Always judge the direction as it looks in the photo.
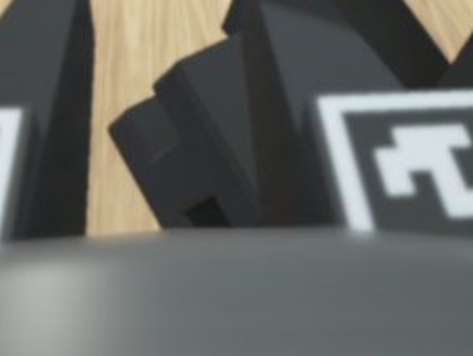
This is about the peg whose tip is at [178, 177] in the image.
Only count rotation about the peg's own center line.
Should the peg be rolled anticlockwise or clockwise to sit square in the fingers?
Anticlockwise
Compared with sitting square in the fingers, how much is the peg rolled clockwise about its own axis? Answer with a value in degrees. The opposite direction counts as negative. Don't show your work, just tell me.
26.6
